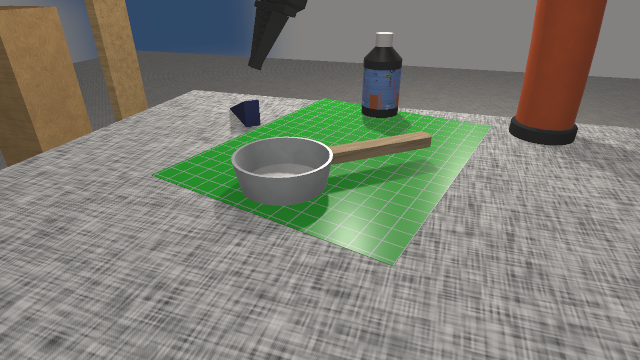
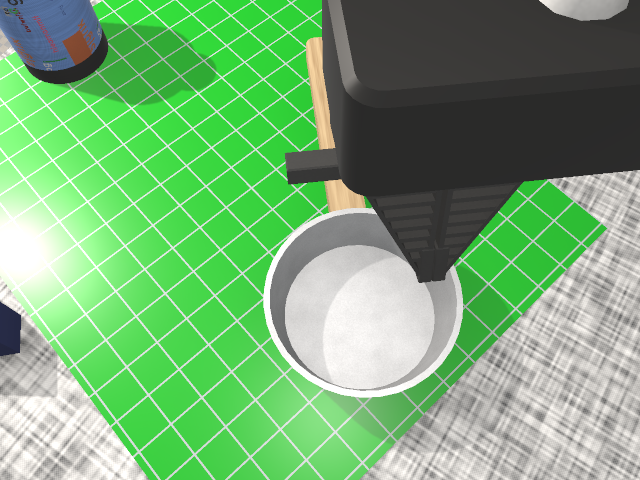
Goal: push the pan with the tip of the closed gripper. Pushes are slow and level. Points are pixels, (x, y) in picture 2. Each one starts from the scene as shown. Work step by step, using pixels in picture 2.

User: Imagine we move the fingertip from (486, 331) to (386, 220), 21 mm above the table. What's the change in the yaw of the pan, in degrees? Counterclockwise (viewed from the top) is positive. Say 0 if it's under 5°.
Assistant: Center of mass: (356, 284)
Looking along the push, its line passes 40 mm right of the center of mass.
Pushing on the right turns it counterclockwise.
Answer: 45

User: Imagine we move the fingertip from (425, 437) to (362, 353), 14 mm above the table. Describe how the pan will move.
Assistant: Center of mass: (356, 284)
Looking along the push, its line passes 23 mm left of the center of mass.
Pushing on the left turns it clockwise.
Answer: It slides, and turns clockwise by about 20° (seen from above).

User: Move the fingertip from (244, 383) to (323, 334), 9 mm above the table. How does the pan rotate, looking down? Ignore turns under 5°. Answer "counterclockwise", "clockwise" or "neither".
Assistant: Center of mass: (356, 284)
Looking along the push, its line passes 14 mm right of the center of mass.
Pushing on the right turns it counterclockwise.
Answer: counterclockwise

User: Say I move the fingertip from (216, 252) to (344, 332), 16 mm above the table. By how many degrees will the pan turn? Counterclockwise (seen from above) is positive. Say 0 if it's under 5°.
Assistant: Center of mass: (356, 284)
Looking along the push, its line passes 31 mm right of the center of mass.
Pushing on the right turns it counterclockwise.
Answer: 36
